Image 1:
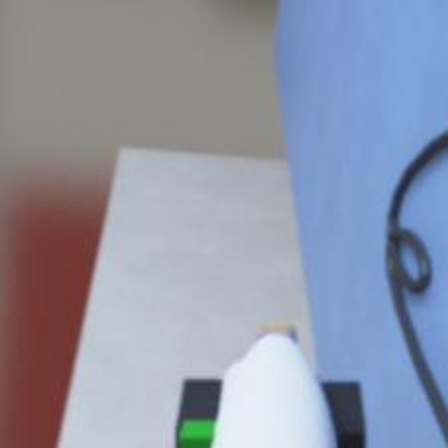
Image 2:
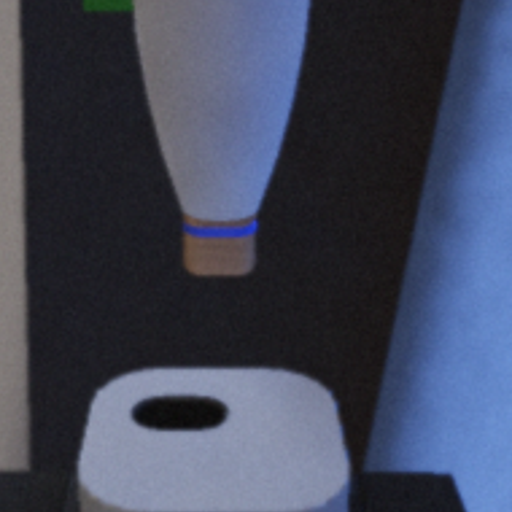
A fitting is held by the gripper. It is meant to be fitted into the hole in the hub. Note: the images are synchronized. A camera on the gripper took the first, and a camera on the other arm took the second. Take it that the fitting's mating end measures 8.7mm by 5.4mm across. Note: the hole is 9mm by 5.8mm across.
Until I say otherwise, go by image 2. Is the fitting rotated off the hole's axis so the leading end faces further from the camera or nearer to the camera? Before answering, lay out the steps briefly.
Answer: If it were straight, the fitting would be seen about 67° from end-on
It's seen about 66° from end-on
Its rear end leans 67 - 66 = 1° nearer to the camera, so its leading end points further from the camera
Final answer: Further

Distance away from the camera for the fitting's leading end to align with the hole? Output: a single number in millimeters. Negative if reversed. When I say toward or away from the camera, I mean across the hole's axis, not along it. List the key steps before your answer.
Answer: Image 2: leading end at [219, 266], hole at [180, 412]
Image 1: leading end at [276, 332], hole at [256, 430]
Let g be the gap along the axis, d the offset away from image 2's camera, and s the offset to the right in image 2
s ≈ 4.3 mm
In image 2 it looks 17.4 mm out along the axis: 0.86 g + 0.51 d - 0.01 s = 17.4
In image 1 it looks -20.3 mm out along the axis: 0.6 g - 0.8 d - 0.03 s = -20.3
Solving: g = 3.7 mm, d = 28.0 mm
Final answer: -28.0

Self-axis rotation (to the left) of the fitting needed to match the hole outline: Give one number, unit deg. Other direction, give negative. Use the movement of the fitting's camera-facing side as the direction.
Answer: 1

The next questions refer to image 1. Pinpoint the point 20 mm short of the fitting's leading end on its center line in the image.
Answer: [275, 387]

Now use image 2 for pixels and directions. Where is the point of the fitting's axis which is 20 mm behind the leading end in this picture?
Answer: [220, 111]

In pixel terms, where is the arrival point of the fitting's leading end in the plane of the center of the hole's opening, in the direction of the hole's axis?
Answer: [219, 294]

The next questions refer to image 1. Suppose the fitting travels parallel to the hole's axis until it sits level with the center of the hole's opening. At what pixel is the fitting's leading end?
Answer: [276, 324]
